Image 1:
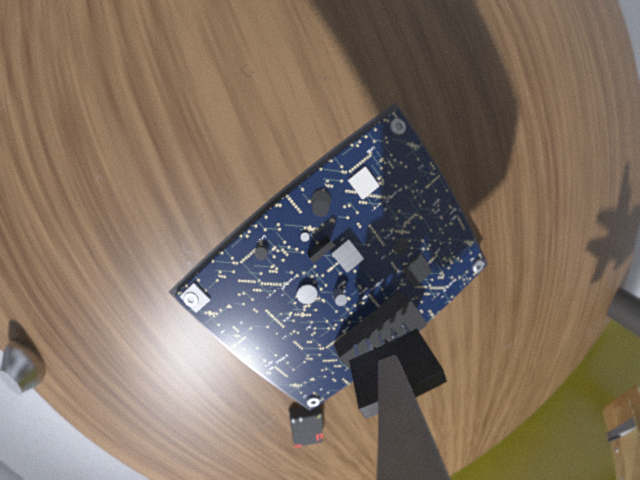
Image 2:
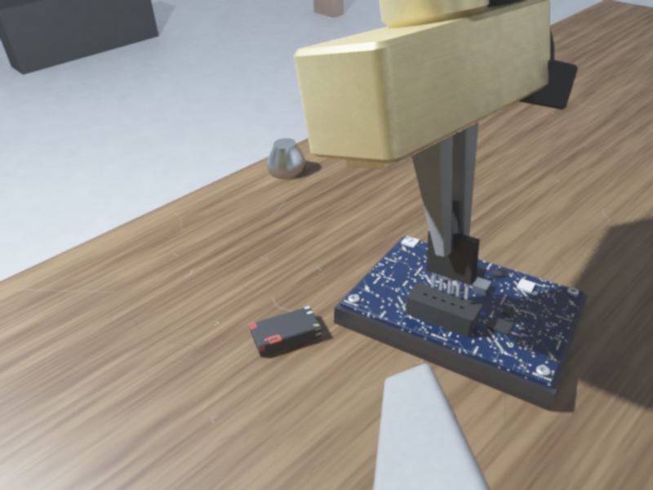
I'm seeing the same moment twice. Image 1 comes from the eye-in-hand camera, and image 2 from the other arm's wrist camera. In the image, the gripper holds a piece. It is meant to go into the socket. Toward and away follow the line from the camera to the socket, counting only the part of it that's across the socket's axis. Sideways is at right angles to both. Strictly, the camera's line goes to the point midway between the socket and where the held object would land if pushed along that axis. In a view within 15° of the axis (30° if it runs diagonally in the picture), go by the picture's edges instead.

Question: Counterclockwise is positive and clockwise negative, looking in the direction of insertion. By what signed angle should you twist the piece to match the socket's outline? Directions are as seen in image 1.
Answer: +12°
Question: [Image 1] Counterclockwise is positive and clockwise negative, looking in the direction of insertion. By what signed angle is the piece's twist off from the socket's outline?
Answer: -12°
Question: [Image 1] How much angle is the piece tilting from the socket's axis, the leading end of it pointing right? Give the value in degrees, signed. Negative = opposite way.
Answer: 7
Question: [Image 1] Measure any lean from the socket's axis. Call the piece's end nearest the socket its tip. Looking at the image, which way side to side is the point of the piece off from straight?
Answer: Right
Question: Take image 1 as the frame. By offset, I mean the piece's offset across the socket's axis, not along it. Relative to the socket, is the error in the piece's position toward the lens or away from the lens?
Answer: Toward the lens
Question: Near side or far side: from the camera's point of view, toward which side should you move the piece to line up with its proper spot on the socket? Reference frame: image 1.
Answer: Far side
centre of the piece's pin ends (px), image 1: [379, 335]
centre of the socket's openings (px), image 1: [385, 342]
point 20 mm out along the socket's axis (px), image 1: [405, 372]
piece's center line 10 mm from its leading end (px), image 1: [385, 350]
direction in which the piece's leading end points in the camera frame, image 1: [-0.03, -0.23, 0.97]
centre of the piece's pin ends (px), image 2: [449, 292]
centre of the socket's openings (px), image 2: [444, 300]
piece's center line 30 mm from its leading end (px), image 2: [452, 241]
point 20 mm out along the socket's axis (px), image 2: [449, 269]
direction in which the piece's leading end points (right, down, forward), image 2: [0.03, 0.91, 0.41]
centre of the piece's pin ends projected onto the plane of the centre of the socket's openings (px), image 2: [448, 294]
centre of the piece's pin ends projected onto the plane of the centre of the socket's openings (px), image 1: [378, 333]
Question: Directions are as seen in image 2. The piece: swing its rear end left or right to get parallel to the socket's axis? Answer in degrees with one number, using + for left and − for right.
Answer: -5
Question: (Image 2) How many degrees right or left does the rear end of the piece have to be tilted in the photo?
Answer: 5° right.
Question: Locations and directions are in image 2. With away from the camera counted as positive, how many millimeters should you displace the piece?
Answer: -6 mm
